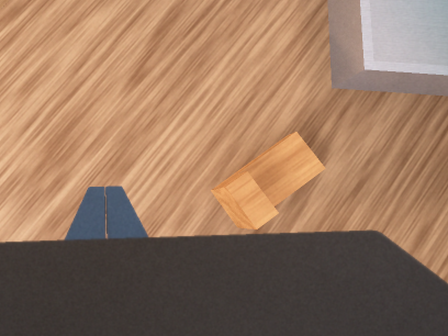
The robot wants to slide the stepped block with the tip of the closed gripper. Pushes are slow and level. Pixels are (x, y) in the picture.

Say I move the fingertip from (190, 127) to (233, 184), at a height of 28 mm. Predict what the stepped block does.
It slides, and turns counterclockwise by about 20° (seen from above).
